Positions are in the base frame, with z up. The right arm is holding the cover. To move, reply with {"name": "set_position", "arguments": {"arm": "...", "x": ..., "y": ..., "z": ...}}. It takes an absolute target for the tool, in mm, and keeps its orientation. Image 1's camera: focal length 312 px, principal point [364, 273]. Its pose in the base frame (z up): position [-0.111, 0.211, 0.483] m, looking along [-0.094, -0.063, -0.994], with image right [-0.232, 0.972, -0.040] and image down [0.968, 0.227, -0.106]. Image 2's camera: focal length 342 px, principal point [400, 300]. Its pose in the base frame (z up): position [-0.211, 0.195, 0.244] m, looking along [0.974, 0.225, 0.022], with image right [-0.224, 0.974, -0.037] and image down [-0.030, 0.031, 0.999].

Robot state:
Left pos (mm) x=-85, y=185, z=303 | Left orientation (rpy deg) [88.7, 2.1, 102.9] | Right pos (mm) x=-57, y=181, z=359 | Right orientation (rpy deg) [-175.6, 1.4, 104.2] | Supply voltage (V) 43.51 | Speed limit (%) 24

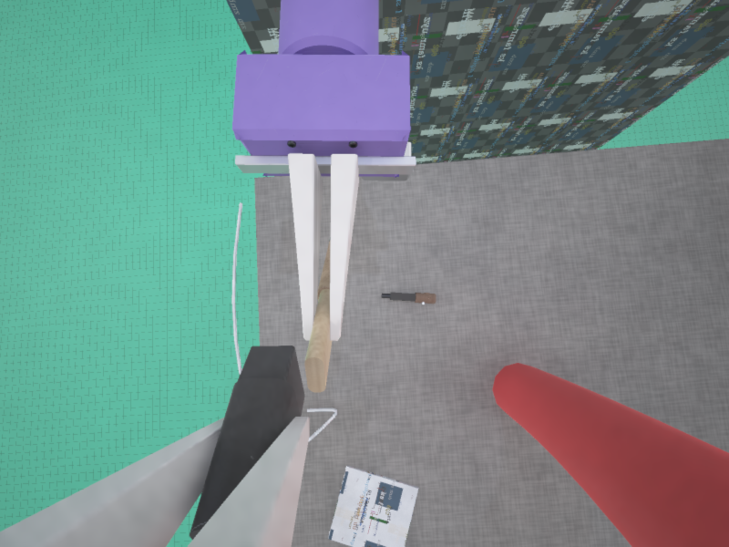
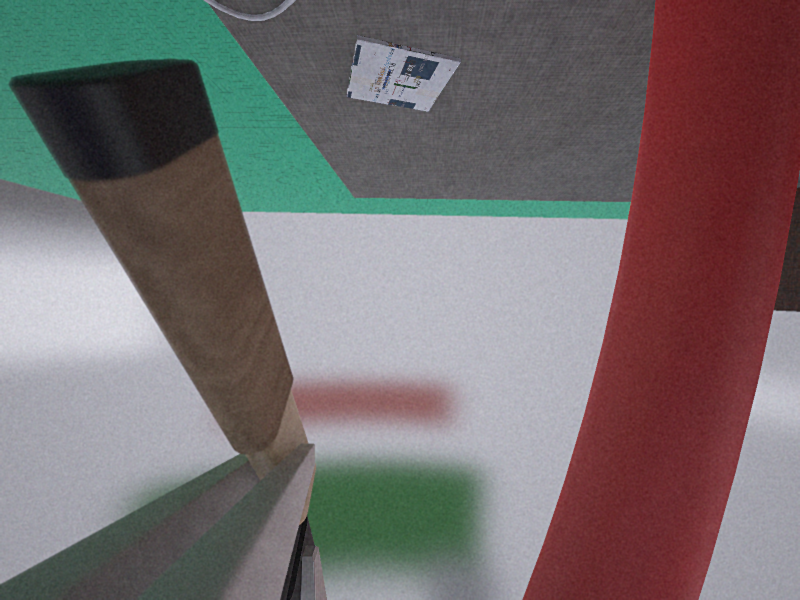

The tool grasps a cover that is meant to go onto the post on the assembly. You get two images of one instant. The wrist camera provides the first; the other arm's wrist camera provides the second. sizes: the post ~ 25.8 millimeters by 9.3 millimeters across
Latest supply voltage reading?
43.51 V
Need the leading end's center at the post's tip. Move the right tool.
{"name": "set_position", "arguments": {"arm": "right", "x": -55, "y": 194, "z": 341}}
